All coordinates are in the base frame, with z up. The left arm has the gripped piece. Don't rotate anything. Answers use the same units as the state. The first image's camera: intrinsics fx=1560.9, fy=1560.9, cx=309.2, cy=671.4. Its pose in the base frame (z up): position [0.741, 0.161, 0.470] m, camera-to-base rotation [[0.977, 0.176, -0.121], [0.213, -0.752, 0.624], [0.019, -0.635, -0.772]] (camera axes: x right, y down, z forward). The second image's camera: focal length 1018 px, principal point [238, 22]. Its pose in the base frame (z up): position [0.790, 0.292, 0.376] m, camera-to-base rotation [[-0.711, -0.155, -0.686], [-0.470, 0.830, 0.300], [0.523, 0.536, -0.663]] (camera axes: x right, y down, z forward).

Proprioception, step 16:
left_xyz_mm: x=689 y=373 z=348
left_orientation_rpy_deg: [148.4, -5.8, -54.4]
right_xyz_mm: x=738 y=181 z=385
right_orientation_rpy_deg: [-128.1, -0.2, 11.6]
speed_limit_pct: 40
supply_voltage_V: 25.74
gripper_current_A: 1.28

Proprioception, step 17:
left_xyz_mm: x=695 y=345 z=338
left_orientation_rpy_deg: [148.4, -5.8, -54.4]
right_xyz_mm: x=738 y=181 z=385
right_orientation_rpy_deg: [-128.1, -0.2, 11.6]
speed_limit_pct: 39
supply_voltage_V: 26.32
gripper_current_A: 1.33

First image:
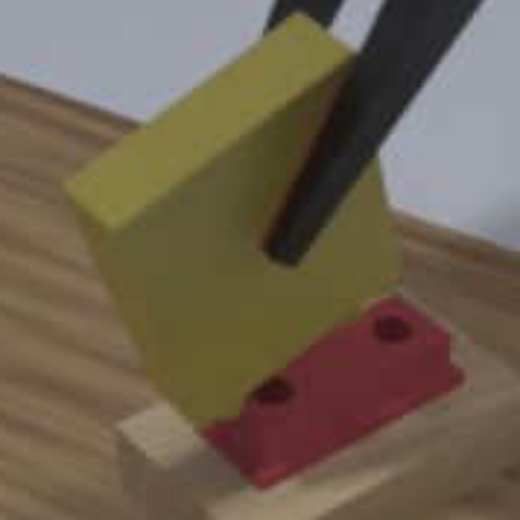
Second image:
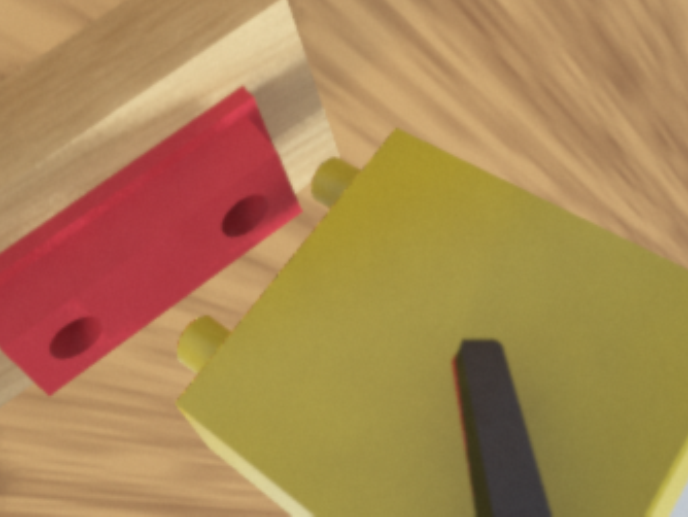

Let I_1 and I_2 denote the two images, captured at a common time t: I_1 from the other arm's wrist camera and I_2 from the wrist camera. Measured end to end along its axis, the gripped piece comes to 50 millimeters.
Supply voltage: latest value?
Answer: 26.32 V
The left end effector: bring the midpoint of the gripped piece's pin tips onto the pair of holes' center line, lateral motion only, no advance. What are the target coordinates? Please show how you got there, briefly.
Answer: Now at x=695 y=345 z=338
Move by x=6 y=10 z=0
x: 695 + 6 = 701
y: 345 + 10 = 355
z: 338 + 0 = 338
Final answer: x=701 y=355 z=338
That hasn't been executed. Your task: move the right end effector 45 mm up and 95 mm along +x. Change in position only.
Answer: x=95 y=0 z=45
